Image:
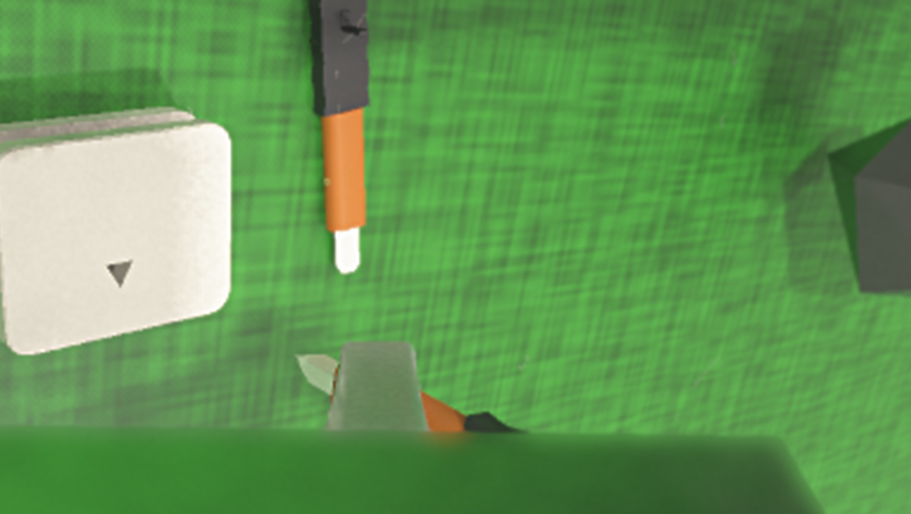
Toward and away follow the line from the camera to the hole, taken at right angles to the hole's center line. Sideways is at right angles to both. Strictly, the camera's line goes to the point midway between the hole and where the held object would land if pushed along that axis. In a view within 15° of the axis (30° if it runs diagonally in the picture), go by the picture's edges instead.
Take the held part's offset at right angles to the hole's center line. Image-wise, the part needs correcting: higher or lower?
Lower
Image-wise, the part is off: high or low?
High
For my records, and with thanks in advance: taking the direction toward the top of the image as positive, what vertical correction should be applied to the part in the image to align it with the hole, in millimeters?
-3 mm
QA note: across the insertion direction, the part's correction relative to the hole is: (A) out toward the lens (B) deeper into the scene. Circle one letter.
A
